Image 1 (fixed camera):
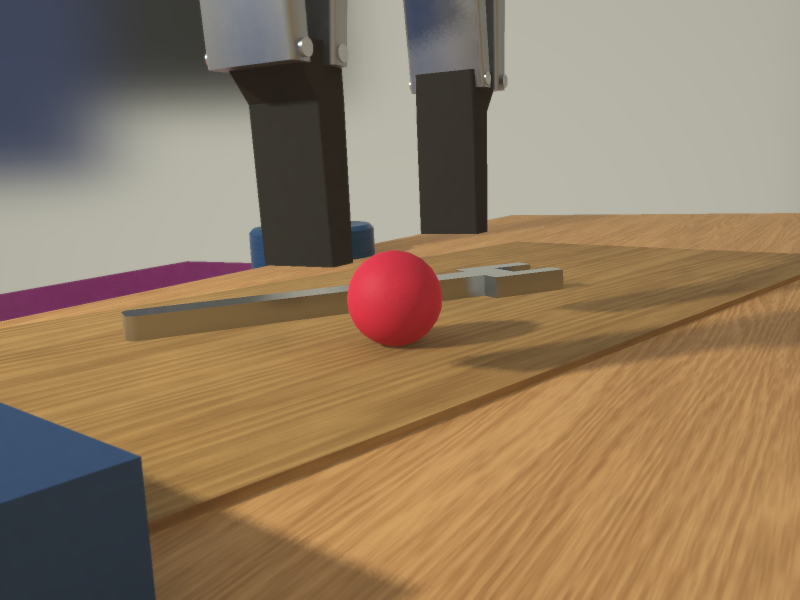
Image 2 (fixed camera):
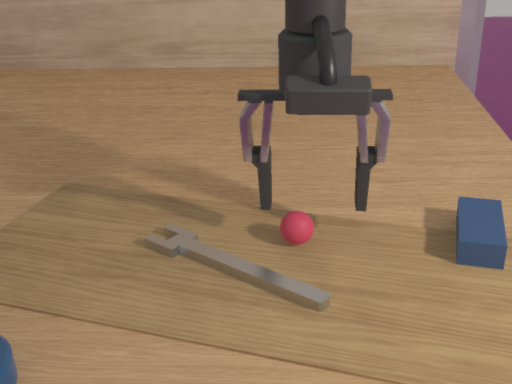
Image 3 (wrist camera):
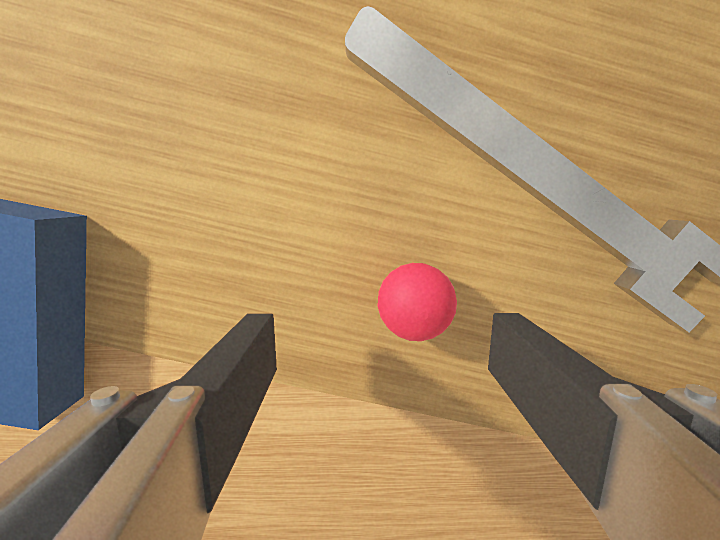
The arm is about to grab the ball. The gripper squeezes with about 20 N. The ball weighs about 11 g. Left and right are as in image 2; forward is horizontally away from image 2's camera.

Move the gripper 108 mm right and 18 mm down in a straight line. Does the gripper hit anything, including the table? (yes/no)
yes
